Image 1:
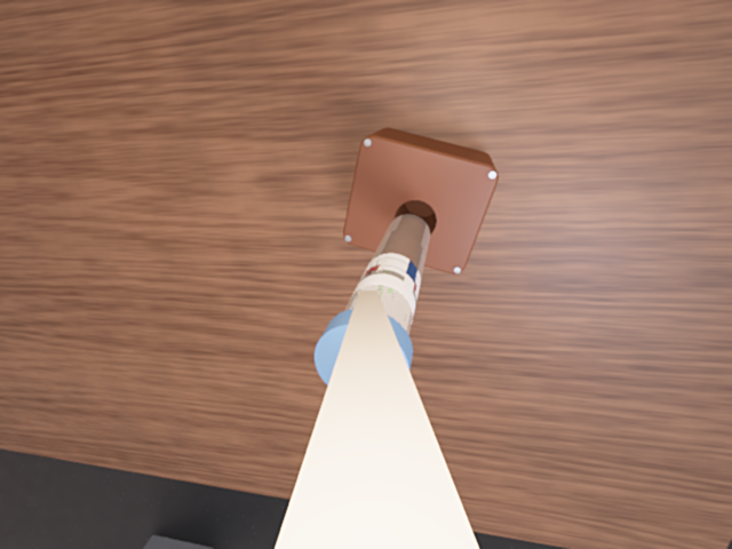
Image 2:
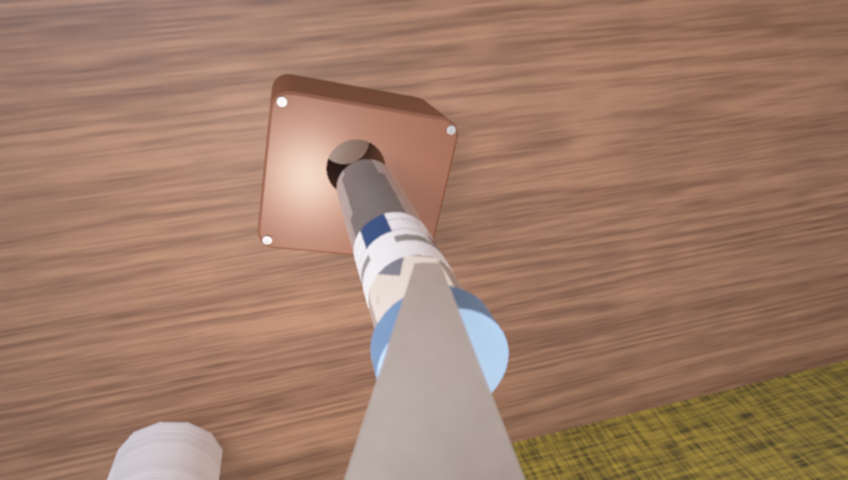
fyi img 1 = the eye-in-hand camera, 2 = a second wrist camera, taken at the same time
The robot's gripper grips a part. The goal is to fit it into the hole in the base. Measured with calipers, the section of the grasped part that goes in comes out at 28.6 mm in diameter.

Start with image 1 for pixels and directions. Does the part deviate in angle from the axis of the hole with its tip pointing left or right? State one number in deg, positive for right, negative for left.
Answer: 0
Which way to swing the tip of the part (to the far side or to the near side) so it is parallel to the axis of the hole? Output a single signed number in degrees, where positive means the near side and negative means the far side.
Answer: 0
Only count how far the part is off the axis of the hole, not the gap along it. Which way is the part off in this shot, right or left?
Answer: It's off to the left.
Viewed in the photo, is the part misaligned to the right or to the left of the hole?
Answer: Left
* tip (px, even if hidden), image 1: (408, 234)
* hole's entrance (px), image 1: (415, 220)
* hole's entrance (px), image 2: (356, 168)
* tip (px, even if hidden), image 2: (366, 187)
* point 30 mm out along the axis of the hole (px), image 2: (363, 186)
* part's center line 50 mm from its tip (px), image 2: (384, 228)
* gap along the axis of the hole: 31.0 mm
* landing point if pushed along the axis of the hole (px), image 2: (358, 168)
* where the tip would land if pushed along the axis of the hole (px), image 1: (413, 220)
